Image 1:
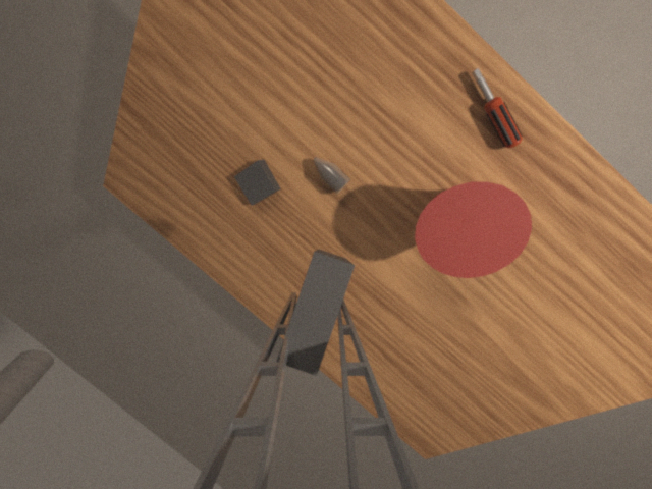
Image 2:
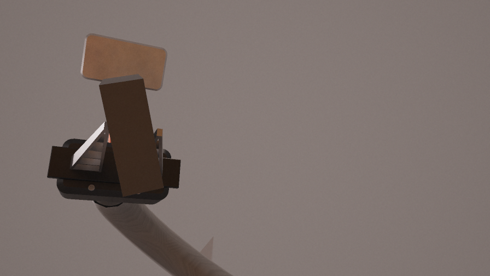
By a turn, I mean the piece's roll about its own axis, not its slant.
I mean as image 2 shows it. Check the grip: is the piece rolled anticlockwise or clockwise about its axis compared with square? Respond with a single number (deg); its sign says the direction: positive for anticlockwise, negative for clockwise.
19
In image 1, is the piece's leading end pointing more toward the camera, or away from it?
away
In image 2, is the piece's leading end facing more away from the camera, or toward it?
toward
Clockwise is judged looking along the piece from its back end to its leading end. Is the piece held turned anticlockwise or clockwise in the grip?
clockwise
